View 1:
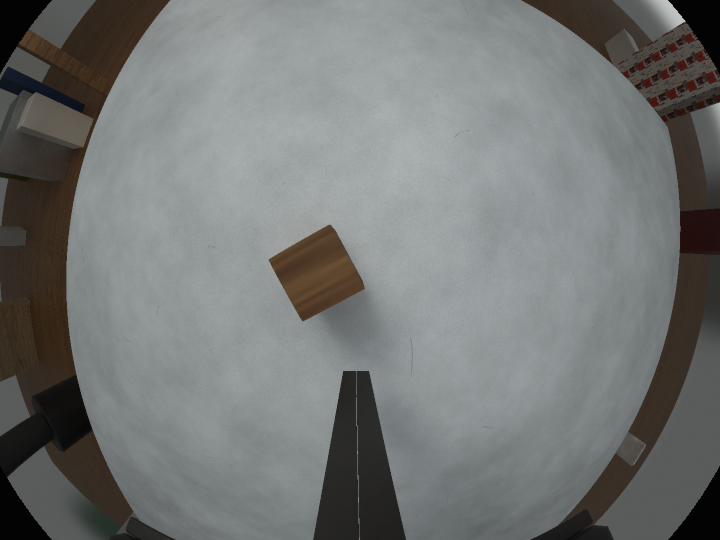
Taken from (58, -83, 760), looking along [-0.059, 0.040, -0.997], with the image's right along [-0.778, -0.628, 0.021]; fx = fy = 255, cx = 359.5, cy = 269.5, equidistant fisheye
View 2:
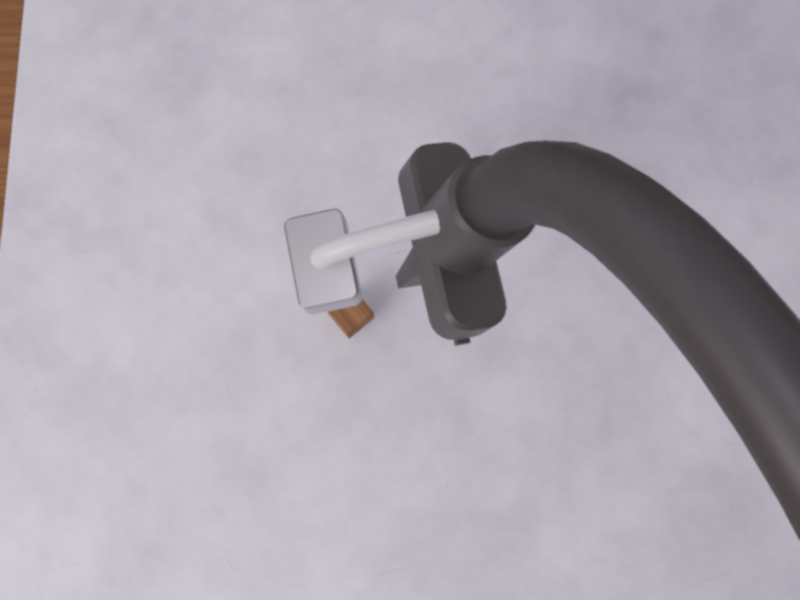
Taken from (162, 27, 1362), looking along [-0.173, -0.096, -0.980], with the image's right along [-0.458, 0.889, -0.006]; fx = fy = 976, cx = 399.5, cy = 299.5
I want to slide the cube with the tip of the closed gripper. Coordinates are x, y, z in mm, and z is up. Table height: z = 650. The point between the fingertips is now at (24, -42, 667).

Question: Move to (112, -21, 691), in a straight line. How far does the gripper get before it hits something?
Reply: All the way

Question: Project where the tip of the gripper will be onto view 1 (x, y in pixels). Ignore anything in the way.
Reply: (134, 295)

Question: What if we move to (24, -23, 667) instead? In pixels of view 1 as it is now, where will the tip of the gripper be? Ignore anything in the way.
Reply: (328, 412)
